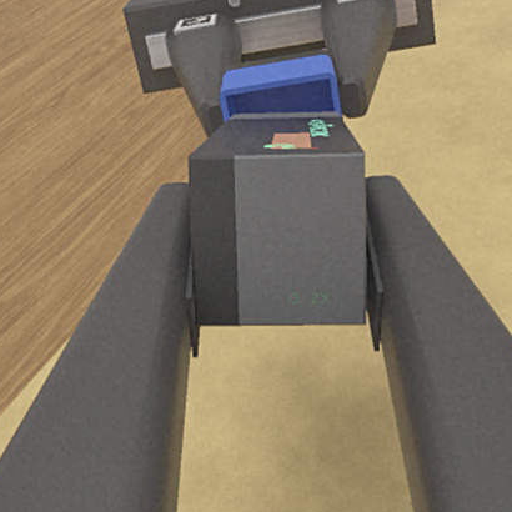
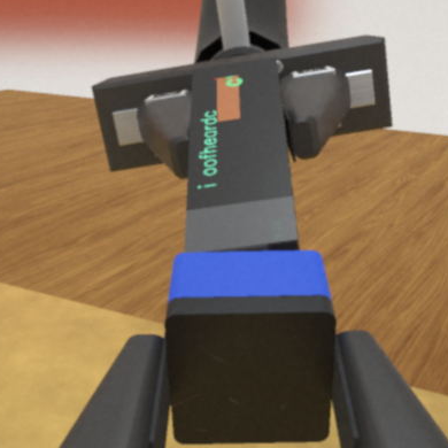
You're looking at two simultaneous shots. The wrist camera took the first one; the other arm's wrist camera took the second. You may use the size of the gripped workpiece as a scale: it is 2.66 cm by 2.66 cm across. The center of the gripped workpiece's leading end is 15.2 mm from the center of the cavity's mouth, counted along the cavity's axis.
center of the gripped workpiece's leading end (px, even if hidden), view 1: [286, 163]
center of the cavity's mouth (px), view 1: [286, 136]
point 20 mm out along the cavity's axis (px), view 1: [287, 164]
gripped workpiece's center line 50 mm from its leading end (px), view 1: [282, 198]
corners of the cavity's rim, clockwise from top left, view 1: [224, 95], [329, 78], [344, 174], [244, 190]
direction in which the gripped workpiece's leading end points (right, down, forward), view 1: [0.04, -0.13, 0.99]
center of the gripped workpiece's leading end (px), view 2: [249, 287]
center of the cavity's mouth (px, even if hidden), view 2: [248, 314]
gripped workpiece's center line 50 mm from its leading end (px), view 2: [243, 165]
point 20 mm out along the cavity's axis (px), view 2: [247, 271]
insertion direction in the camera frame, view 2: [0.01, 0.50, -0.86]
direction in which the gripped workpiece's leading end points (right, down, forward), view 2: [0.03, 0.71, -0.70]
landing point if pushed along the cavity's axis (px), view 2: [250, 321]
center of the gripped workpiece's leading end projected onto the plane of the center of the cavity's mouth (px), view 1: [285, 142]

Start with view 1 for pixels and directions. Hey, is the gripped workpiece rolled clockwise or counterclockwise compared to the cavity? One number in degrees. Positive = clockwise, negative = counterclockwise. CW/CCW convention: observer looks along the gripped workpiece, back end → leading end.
8.3

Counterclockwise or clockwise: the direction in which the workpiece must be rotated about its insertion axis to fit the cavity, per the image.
counterclockwise

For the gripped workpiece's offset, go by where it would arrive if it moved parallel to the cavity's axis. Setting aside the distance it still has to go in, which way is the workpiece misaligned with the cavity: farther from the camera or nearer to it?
Farther

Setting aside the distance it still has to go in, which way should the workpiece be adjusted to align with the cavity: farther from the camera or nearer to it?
Nearer

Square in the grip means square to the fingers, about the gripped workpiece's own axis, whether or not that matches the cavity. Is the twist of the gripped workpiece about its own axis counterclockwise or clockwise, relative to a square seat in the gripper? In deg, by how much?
clockwise, 0.6°

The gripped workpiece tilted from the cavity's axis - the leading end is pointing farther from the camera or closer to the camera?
farther

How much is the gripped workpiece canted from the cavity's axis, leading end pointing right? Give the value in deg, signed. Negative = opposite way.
1.2
